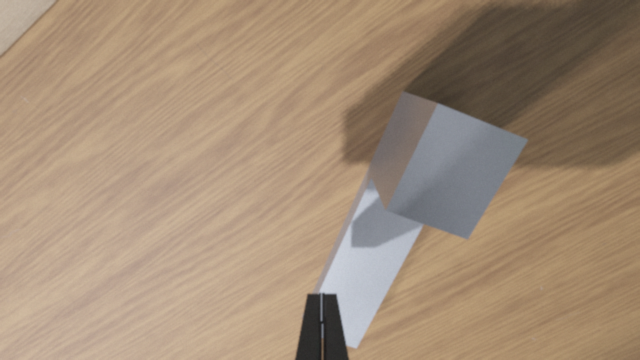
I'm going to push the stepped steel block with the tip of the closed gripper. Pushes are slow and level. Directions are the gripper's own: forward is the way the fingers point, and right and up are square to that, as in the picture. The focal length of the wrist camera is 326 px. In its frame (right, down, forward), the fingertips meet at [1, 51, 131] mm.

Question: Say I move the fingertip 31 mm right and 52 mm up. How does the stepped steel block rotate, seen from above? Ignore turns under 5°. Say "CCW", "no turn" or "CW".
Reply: CW

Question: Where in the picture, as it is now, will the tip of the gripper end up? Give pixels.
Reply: [410, 186]

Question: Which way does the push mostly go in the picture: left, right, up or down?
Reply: up

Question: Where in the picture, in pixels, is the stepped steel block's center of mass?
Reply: [400, 205]

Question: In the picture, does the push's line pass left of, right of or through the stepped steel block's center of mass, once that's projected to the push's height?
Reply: Left of it

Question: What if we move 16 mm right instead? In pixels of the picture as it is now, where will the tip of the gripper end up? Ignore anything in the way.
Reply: [362, 305]

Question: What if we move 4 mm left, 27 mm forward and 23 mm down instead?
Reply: [314, 305]

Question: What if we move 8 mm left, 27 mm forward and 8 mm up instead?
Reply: [305, 252]

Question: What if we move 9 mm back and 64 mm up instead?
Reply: [321, 158]

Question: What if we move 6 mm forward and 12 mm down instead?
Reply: [321, 317]
